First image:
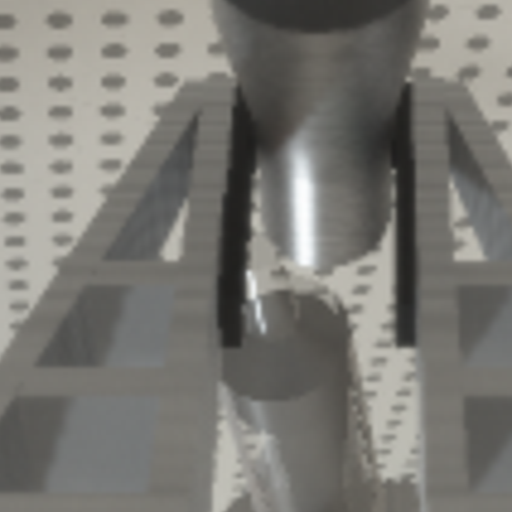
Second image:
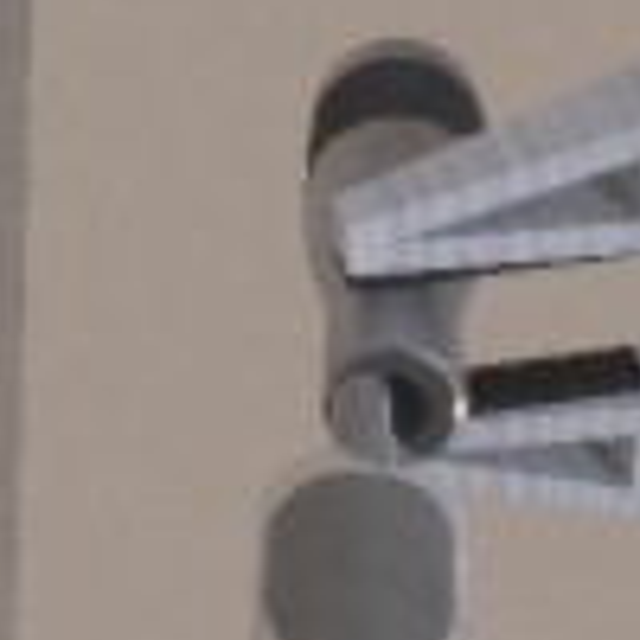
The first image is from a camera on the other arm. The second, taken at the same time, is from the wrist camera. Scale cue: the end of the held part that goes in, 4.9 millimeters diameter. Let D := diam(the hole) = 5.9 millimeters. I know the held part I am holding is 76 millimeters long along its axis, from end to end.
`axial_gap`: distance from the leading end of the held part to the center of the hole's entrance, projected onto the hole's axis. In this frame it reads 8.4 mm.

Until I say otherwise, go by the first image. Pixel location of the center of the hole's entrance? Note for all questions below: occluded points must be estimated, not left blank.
(325, 215)
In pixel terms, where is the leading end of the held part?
(255, 251)
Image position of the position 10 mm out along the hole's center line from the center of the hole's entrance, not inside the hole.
(327, 280)
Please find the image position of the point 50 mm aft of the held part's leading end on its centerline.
(321, 505)
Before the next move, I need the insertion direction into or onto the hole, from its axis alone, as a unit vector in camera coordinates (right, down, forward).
[0.01, -0.59, -0.81]
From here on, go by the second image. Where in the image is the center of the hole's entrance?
(392, 409)
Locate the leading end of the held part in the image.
(361, 396)
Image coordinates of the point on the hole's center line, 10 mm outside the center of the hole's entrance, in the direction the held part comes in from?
(390, 483)
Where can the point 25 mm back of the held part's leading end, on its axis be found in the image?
(359, 634)
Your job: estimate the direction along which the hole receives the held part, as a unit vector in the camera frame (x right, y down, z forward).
[0.00, -0.68, 0.73]
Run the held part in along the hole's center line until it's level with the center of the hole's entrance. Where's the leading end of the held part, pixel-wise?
(363, 335)
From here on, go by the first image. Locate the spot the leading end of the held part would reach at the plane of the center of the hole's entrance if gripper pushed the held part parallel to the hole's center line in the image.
(251, 196)
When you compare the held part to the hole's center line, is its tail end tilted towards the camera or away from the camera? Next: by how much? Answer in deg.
towards, 1°
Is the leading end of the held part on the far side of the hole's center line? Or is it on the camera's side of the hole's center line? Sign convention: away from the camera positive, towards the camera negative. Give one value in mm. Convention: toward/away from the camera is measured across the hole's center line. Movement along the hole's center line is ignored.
+2.4
